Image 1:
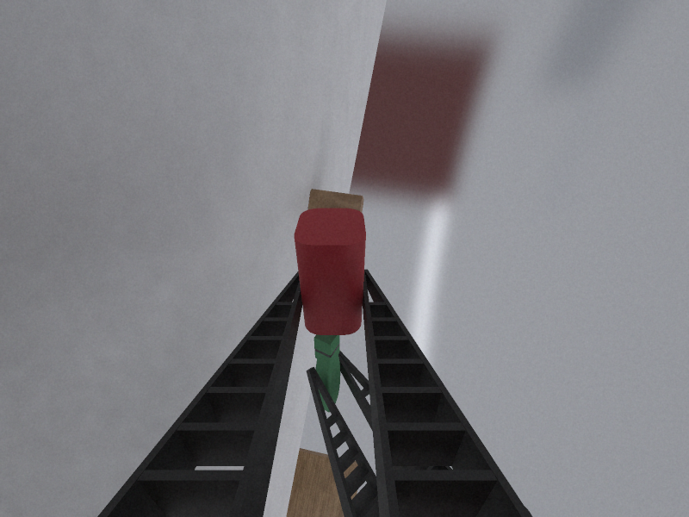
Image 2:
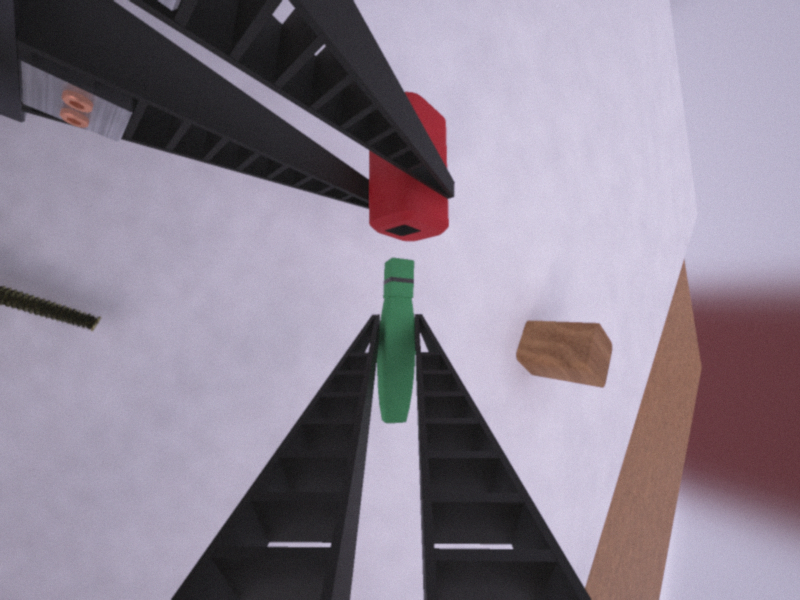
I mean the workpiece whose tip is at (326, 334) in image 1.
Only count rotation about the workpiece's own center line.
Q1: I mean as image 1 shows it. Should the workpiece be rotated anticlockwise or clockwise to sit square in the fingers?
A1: clockwise
